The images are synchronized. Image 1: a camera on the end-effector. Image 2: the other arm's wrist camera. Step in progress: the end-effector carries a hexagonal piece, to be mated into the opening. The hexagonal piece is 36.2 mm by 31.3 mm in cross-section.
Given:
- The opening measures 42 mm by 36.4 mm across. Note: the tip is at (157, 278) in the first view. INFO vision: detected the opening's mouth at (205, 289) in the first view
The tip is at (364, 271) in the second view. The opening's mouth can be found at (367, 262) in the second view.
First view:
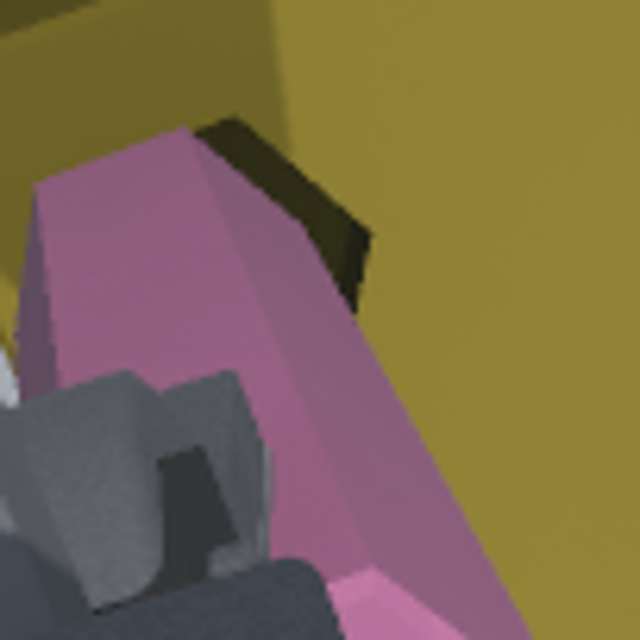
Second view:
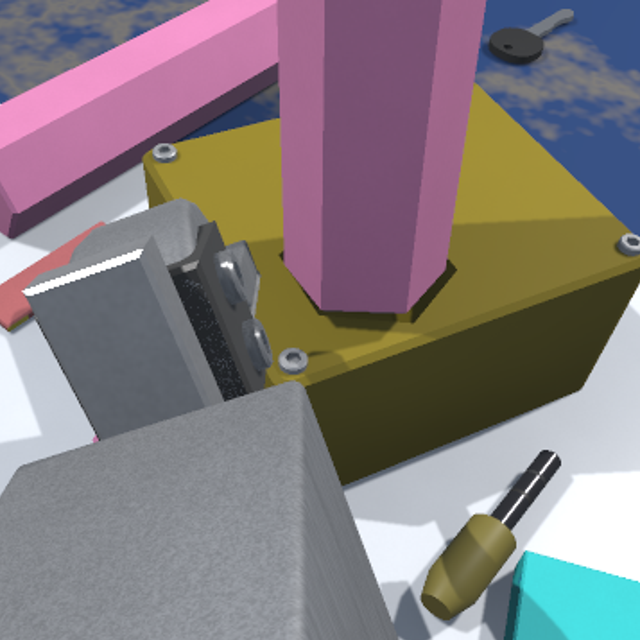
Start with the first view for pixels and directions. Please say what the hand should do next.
Swing the hexagonal piece's tail end 7° left and 4° to the far side, pivoting on its tip. Shift the hexagonal piece 0.0058 m right. Then push it straight in.
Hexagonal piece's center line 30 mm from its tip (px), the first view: (178, 352)
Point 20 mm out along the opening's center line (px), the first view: (198, 344)
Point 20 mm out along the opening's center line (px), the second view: (379, 191)
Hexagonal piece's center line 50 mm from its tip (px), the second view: (378, 42)
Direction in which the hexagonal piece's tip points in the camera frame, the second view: [0.01, 0.68, 0.74]
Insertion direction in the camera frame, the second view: [-0.05, 0.58, 0.82]
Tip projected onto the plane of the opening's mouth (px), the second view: (363, 279)
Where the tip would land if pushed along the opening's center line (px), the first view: (158, 272)
